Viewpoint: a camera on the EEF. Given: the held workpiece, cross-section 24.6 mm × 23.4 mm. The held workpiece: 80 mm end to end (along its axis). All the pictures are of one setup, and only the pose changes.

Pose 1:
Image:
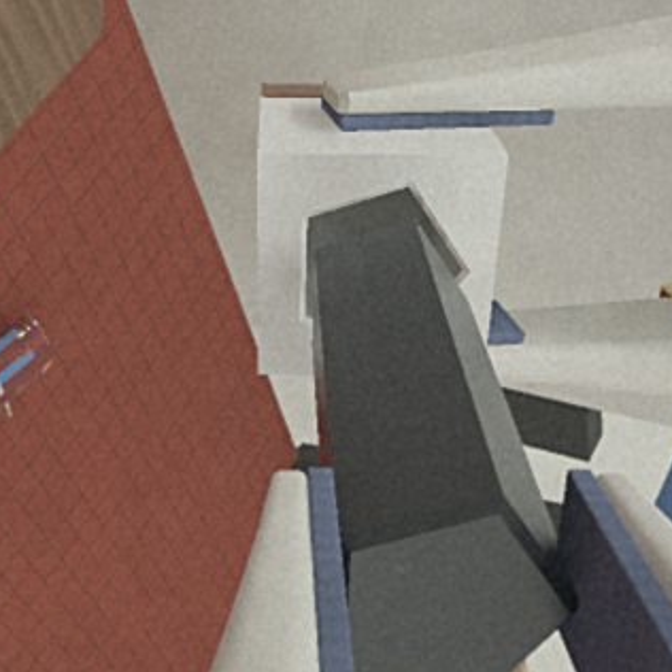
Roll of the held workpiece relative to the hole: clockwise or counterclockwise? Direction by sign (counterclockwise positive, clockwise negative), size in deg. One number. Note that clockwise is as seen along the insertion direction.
0
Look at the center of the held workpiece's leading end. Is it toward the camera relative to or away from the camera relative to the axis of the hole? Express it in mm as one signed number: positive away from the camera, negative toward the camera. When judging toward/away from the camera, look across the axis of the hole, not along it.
0.0
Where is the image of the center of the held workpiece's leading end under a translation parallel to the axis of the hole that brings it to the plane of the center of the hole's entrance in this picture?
[376, 270]

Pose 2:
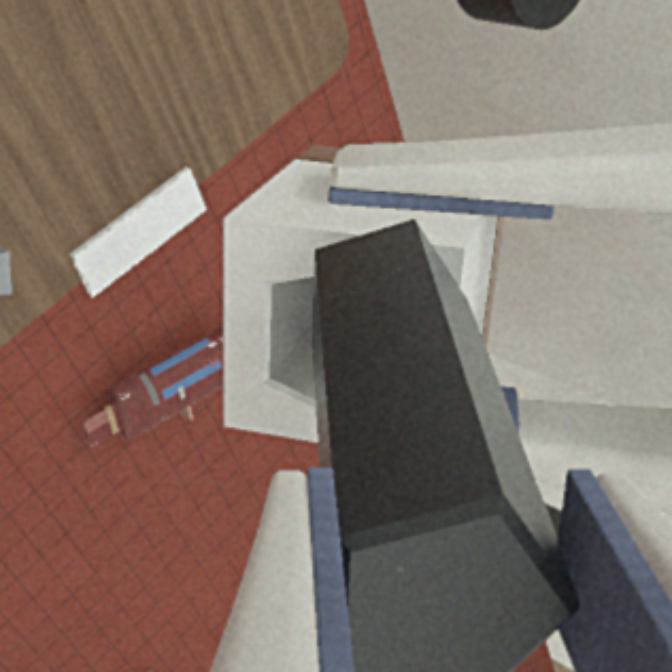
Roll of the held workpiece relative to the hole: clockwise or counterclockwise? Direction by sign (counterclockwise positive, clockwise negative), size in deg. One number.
1
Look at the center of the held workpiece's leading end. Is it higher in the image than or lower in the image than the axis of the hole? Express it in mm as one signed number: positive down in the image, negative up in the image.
-10.2
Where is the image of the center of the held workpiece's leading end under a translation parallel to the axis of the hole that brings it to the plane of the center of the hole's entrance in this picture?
[387, 287]

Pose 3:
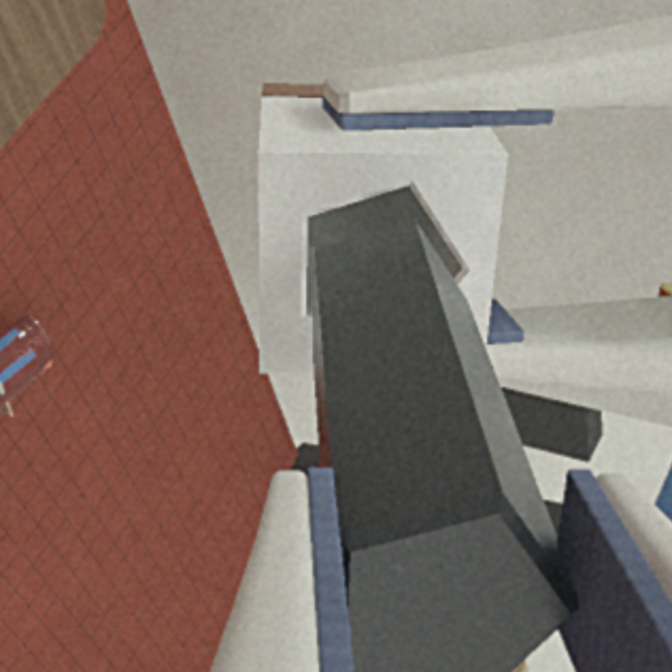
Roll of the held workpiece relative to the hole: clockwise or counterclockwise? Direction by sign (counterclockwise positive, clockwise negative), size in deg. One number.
0
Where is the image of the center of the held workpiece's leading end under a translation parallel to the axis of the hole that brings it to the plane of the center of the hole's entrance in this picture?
[376, 269]

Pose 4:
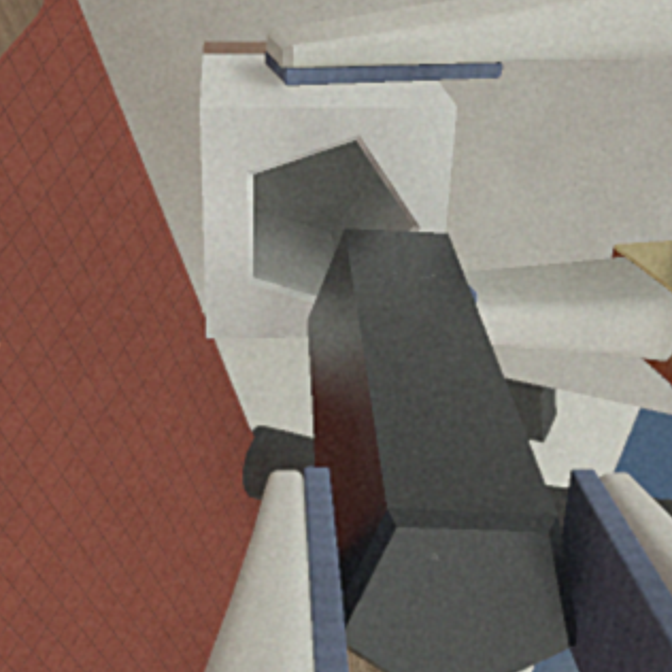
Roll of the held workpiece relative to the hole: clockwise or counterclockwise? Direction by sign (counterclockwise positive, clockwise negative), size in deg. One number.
-20
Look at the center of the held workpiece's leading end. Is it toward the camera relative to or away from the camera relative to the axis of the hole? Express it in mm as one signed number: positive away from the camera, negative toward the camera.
9.3
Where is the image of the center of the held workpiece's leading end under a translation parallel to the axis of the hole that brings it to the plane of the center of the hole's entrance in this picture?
[380, 270]

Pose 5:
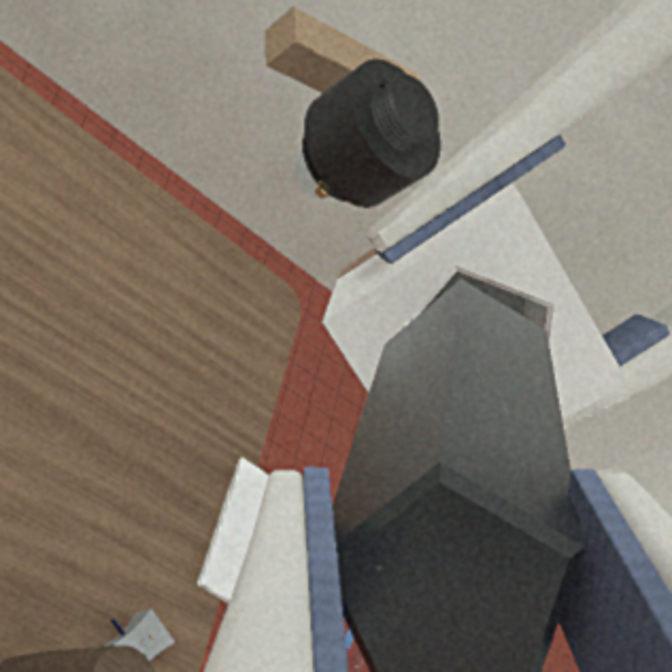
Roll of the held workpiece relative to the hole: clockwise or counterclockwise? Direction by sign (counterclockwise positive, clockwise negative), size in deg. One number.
-9
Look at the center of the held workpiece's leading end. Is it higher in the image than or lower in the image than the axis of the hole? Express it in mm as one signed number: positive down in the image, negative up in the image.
-2.7
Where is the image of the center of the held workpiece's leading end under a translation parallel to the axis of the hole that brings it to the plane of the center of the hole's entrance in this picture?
[462, 335]

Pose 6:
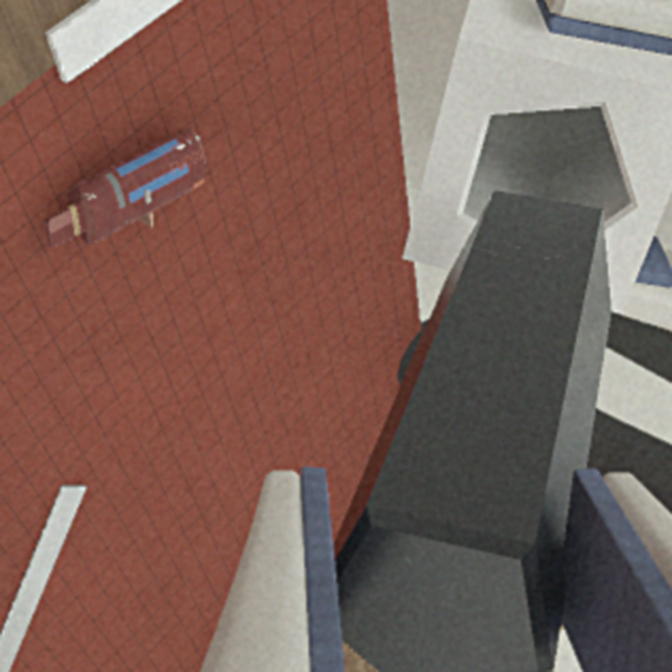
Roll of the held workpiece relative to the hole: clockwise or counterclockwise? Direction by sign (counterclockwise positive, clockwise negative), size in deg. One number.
-12
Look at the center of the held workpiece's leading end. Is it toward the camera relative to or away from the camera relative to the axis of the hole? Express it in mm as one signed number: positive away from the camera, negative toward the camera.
3.8
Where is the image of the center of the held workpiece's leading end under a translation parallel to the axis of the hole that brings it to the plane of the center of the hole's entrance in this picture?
[538, 206]

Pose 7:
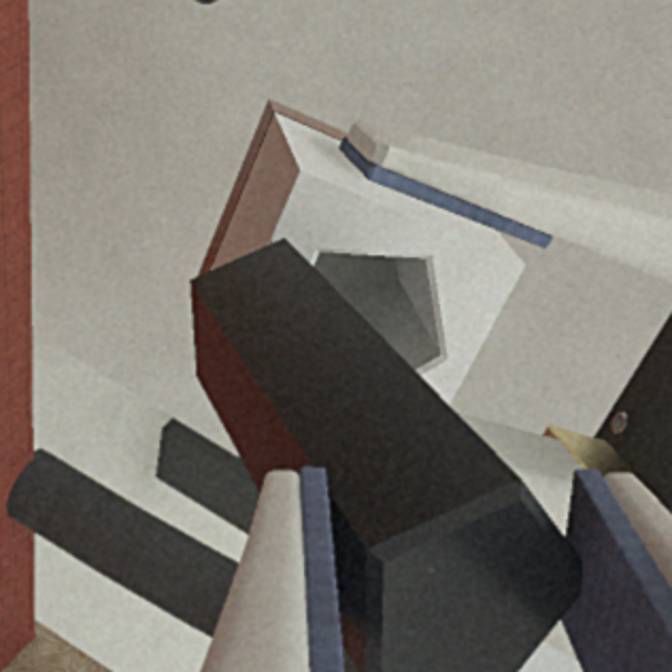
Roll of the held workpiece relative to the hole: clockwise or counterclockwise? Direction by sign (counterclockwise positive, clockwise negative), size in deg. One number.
25
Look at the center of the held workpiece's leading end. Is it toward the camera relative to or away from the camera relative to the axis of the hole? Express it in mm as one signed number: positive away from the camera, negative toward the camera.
-8.0
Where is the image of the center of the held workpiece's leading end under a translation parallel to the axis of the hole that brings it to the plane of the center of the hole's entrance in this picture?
[258, 313]
